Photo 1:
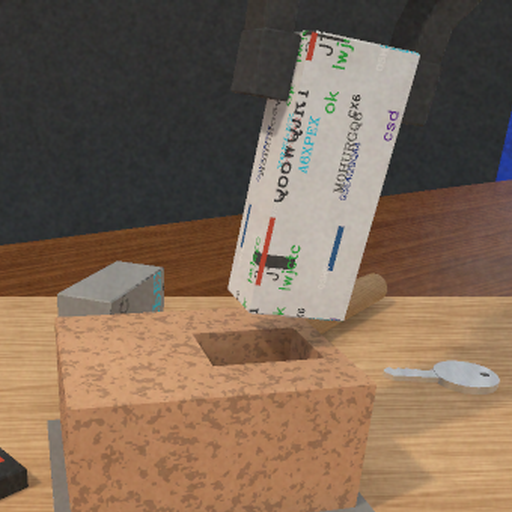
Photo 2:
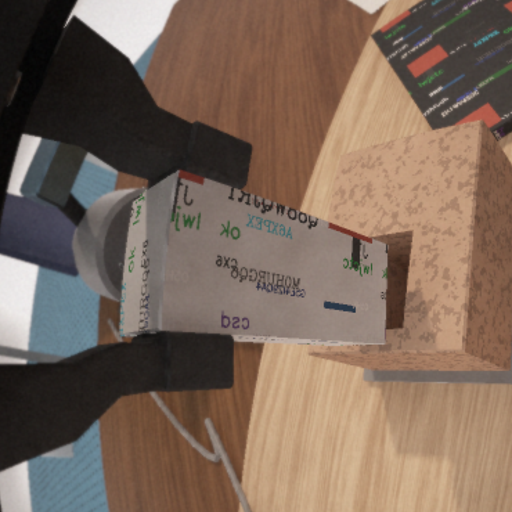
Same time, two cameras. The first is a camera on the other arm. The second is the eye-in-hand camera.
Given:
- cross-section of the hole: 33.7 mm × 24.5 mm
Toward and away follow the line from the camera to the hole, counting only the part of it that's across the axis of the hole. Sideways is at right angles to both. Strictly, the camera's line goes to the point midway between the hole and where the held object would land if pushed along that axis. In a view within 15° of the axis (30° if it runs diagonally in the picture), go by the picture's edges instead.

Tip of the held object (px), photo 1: (283,305)
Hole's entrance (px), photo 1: (255,345)
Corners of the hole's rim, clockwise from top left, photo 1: (192,333), (292,327), (324,358), (213,366)
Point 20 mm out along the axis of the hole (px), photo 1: (261,282)
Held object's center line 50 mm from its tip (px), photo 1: (326,132)
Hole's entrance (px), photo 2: (377,280)
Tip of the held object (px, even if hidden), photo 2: (359,296)
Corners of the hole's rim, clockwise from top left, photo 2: (355,239), (413,230), (402,328), (343,331)
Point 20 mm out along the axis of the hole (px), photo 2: (339,261)
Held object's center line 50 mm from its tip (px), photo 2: (227,271)
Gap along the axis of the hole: 11.3 mm
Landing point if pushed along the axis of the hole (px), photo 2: (380,305)
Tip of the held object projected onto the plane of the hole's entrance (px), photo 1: (280,340)
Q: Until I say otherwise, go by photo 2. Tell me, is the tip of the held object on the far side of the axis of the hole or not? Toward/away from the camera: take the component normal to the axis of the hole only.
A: No
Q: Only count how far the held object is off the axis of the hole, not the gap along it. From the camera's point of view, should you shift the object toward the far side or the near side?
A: The far side
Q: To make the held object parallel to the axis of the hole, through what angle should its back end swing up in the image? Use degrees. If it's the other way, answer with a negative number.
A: 8
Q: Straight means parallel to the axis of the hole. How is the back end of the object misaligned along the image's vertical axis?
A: Tilted down
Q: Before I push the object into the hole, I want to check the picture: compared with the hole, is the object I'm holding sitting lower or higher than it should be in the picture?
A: lower
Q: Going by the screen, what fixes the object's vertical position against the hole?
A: Bring it higher
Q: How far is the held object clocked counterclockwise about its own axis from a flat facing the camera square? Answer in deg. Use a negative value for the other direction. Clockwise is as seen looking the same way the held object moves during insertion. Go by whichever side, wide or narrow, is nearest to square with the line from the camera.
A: 14
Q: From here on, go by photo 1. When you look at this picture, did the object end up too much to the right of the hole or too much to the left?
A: right
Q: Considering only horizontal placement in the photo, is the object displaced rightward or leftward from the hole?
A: It's displaced rightward.
